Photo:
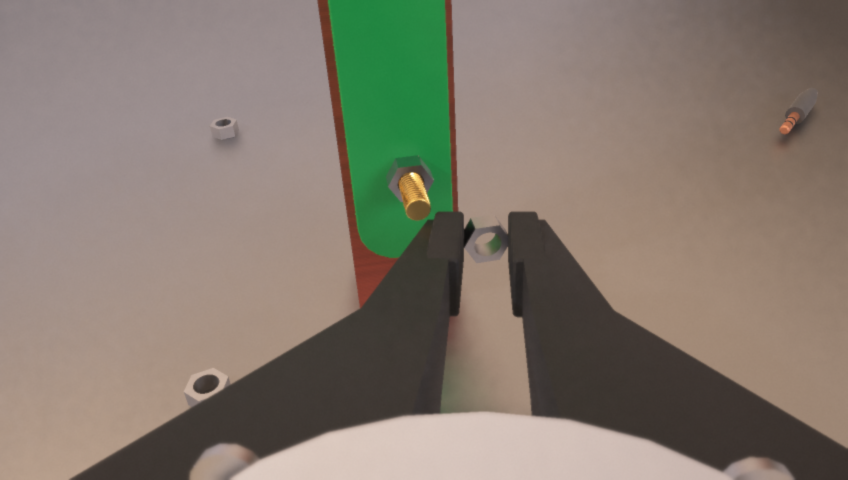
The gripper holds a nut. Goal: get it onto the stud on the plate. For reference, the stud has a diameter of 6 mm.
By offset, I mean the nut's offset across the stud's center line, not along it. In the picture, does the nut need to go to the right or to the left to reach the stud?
It needs to go to the left.
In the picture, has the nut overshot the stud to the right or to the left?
It has overshot to the right.
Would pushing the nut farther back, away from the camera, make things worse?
Yes
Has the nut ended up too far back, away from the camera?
Yes
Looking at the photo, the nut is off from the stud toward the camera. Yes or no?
No
